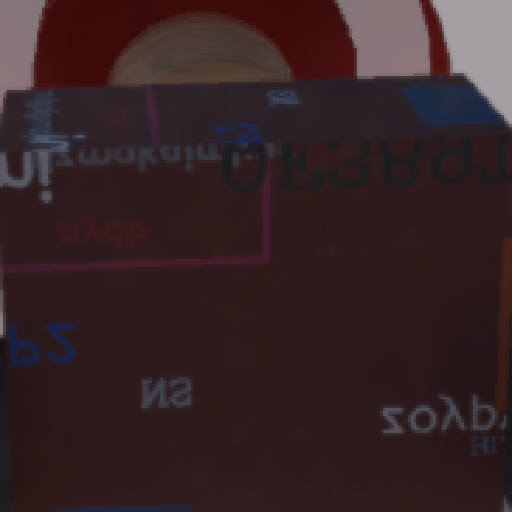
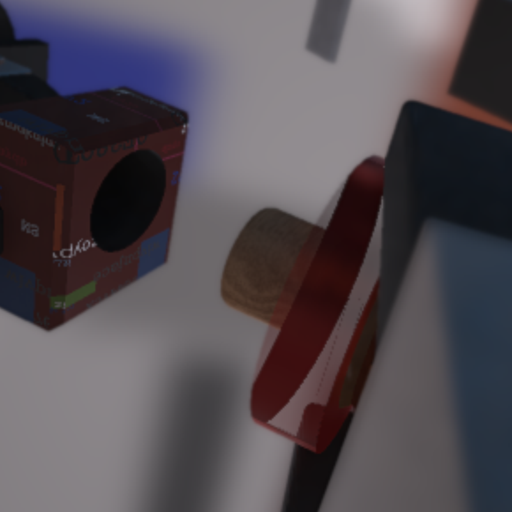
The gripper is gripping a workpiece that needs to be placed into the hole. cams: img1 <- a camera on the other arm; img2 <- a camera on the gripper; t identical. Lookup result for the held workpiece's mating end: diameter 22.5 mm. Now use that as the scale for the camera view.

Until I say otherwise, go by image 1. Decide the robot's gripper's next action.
It's lined up and straight, so push it straight in.
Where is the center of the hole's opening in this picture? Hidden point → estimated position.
(239, 259)
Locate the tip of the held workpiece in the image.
(213, 161)
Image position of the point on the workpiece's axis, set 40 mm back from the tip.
(189, 64)
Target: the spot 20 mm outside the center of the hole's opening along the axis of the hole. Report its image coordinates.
(220, 184)
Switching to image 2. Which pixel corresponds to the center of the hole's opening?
(130, 201)
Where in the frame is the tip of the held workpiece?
(249, 255)
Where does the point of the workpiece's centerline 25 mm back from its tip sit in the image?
(358, 303)
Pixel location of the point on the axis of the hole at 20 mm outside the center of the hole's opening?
(212, 237)
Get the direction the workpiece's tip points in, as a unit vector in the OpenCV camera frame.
[-0.91, -0.39, 0.13]
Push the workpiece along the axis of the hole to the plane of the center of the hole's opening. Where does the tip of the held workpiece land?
(130, 202)
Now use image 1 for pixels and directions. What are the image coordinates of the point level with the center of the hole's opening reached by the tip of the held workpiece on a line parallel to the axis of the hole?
(238, 264)
